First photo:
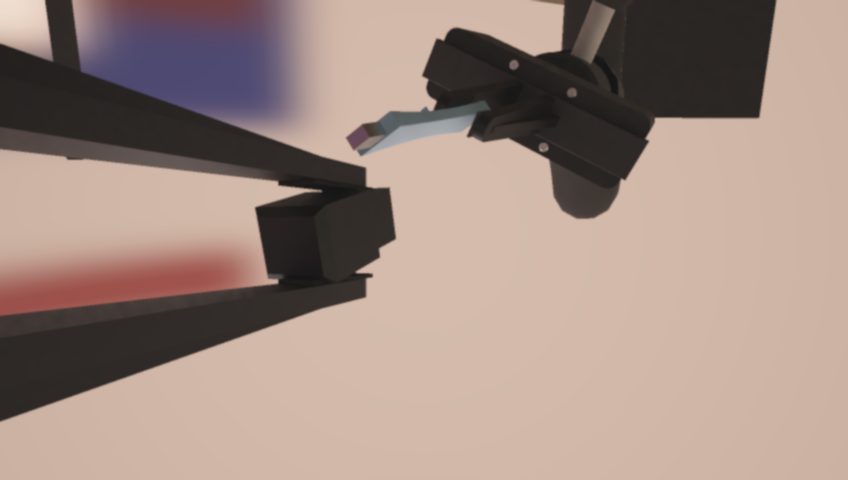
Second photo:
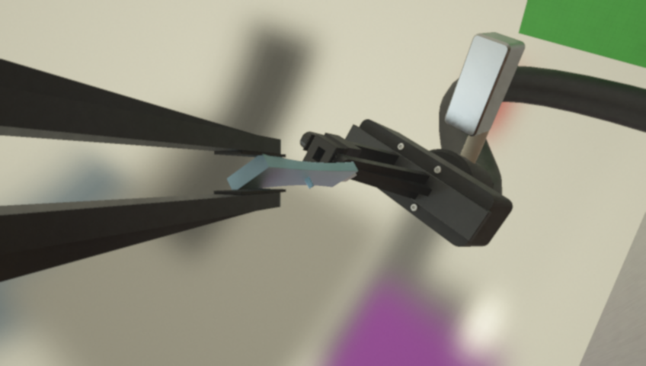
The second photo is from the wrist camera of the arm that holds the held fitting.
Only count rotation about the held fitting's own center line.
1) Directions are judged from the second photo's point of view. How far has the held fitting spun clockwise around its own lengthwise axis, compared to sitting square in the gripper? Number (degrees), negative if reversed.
-31.0
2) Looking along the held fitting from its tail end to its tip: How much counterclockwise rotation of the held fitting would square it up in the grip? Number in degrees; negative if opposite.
-31.0
